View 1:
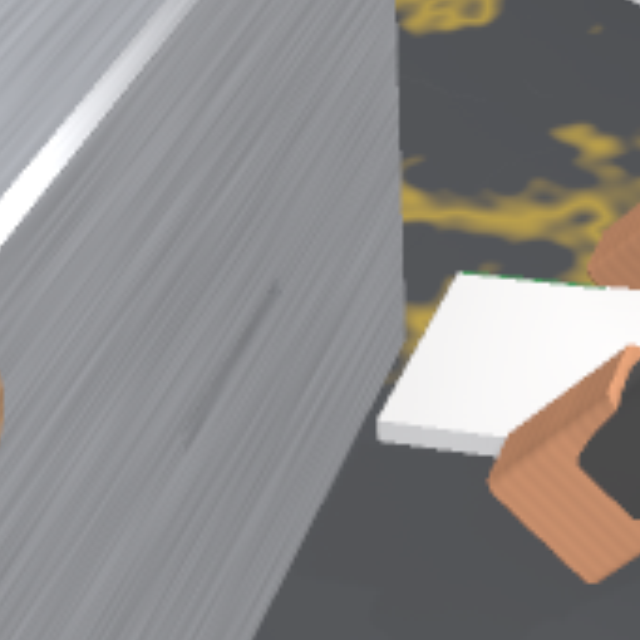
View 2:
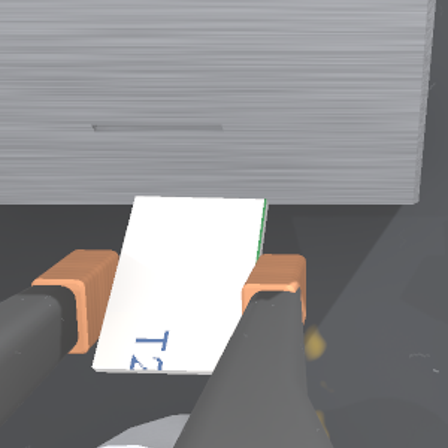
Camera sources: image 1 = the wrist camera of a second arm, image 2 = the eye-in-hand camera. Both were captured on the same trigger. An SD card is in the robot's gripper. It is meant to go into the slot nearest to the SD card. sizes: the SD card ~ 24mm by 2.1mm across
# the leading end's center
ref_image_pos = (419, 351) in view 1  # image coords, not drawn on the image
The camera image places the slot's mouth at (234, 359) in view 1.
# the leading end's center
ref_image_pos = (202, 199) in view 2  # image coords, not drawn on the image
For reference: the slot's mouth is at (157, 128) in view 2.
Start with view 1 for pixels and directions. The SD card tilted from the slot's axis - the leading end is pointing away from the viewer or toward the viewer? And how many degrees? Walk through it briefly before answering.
If it were straight, the SD card would be seen about 76° from end-on
It's seen about 73° from end-on
Its tail end leans 76 - 73 = 3° toward the viewer, so its leading end points away from the viewer
=> 3 degrees away
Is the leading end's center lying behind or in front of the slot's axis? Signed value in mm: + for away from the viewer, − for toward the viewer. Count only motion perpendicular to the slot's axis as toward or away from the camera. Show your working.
View 1: leading end at (419, 351), slot at (234, 359)
View 2: leading end at (202, 199), slot at (157, 128)
Let g be the gap along the axis, d the offset away from view 1's camera, and s the offset downward in view 1
s ≈ -3.1 mm
In view 1 it looks 15.9 mm out along the axis: 0.95 g + 0.31 d = 15.9
In view 2 it looks 10.0 mm across the axis (right is positive): 0.96 d - 0.28 s = 10.0
Solving: g = 13.6 mm, d = 9.5 mm
=> 9.5
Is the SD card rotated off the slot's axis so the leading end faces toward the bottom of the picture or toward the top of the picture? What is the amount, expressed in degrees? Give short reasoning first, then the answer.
Leading end at (419, 351)
10 mm back along its center line: (529, 365)
If it were straight, that would be at (530, 369)
The difference has a component of 3.5 px toward the top of the picture
At about 11.65 px/mm, that's 3.5 / 11.65 = 0.3 mm
Its tail end leans asin(0.3 / 10) = 2° that way, so its leading end points toward the bottom of the picture
=> 2 degrees down
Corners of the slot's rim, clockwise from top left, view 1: (280, 270), (281, 295), (184, 456), (182, 429)
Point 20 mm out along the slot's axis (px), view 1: (460, 395)
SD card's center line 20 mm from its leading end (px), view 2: (182, 301)
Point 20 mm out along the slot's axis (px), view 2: (139, 223)
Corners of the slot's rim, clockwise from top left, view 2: (90, 124), (221, 124), (223, 132), (95, 132)
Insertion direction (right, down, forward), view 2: [0.00, -0.85, 0.52]
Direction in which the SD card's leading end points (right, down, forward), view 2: [0.02, -0.82, 0.57]
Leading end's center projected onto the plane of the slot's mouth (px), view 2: (211, 137)
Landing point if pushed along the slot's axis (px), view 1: (272, 329)
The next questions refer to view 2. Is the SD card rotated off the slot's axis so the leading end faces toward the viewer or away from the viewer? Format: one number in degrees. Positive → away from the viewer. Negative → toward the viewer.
3
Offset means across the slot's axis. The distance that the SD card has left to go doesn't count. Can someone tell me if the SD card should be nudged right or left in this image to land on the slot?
It should be nudged left.
